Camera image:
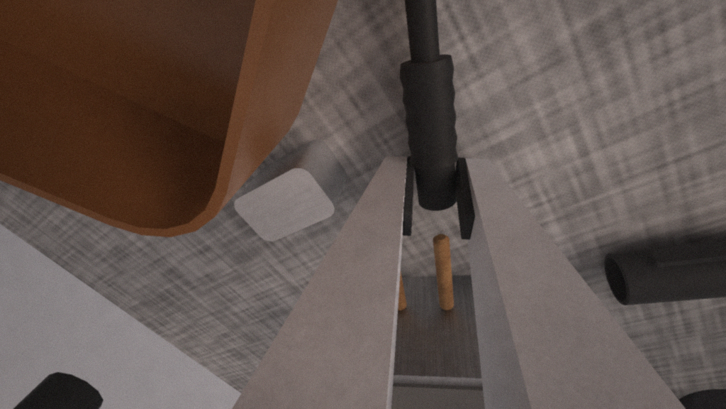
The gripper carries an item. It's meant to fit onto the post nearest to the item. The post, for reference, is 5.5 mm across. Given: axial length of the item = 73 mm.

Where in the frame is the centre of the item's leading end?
[437, 201]
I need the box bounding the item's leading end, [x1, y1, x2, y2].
[418, 192, 456, 211]
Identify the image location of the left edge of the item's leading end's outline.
[418, 202]
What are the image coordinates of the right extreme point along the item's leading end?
[456, 199]
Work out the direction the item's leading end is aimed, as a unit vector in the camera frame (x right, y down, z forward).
[0.18, 0.85, 0.49]
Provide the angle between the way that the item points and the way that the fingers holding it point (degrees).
98
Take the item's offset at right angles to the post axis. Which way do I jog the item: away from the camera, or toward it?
toward
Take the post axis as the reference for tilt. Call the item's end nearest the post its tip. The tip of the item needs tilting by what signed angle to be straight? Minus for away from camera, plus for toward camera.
-3°
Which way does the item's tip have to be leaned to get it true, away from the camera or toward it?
Away
